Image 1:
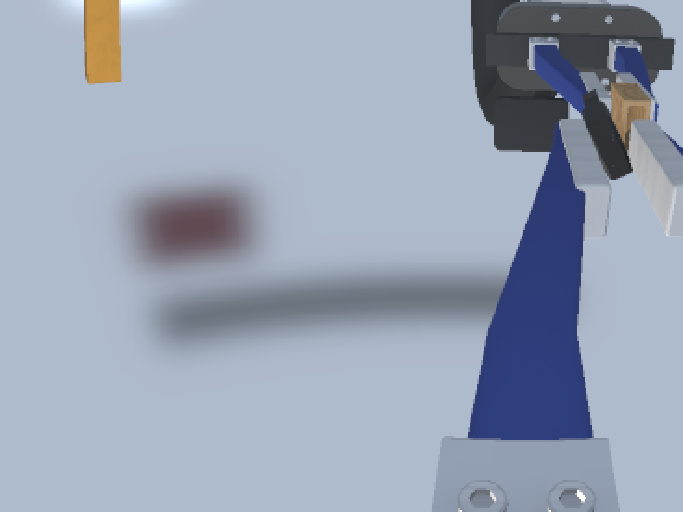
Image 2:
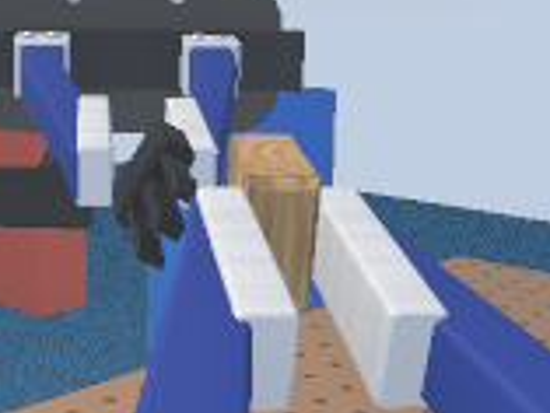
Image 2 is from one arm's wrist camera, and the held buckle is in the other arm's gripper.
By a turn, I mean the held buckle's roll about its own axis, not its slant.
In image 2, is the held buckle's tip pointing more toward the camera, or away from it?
toward
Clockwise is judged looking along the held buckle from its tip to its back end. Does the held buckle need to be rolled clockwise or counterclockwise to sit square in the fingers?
counterclockwise
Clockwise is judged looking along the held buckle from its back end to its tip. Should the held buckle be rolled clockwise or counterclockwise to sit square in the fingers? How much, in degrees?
28° clockwise
